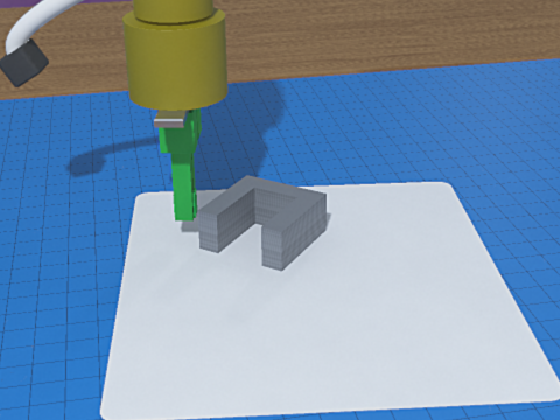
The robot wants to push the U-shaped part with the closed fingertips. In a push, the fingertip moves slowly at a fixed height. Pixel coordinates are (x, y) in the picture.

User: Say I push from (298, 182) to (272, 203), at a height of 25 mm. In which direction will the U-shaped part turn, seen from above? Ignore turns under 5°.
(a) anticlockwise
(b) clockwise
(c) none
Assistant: c
